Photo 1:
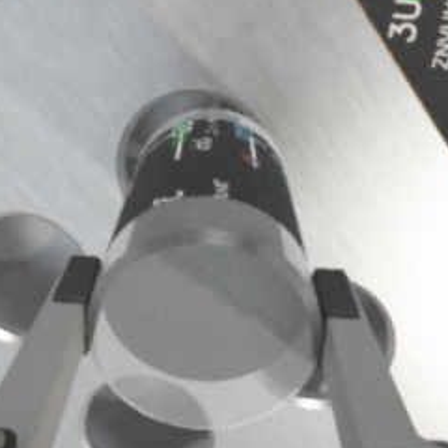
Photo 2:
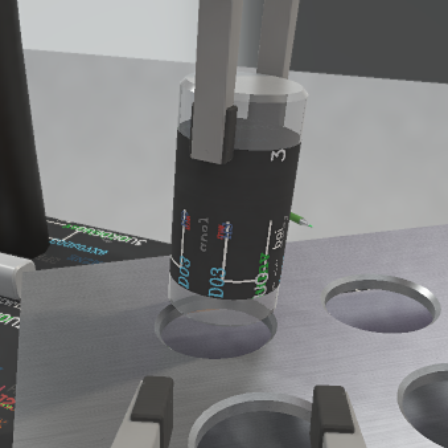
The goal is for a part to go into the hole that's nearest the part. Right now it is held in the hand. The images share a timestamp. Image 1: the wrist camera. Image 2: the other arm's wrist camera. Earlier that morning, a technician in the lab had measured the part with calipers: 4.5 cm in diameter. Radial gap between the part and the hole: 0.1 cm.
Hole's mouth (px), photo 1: (193, 169)
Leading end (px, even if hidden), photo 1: (210, 177)
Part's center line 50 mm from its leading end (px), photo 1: (206, 252)
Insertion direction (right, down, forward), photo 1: [0.13, -0.30, 0.94]
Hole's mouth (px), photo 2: (215, 323)
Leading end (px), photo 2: (222, 301)
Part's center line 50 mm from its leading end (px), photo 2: (234, 184)
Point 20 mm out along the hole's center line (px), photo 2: (215, 280)
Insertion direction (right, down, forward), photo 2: [0.02, 0.85, 0.52]
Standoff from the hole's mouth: 8 mm
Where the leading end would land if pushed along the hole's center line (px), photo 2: (222, 316)
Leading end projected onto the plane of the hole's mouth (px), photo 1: (211, 171)
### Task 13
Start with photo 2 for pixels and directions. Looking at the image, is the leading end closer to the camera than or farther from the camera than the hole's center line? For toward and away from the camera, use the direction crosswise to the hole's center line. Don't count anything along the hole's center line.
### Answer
Farther
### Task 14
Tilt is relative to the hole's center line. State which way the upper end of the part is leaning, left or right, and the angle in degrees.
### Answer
Right, 6 degrees
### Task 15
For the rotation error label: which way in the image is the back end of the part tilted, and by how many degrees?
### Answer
Right, 6°
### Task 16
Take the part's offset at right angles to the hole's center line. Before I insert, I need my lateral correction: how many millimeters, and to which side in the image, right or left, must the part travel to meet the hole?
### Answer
3 mm, left
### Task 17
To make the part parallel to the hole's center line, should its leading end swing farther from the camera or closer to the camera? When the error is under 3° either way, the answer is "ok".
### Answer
ok
